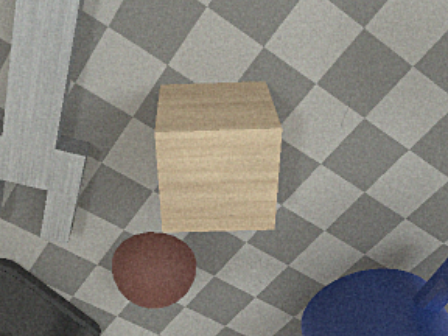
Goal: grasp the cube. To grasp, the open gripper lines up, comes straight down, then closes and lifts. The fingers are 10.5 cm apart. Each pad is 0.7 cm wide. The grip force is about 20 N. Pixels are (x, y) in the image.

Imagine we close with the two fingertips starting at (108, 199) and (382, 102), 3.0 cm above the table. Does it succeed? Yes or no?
Yes
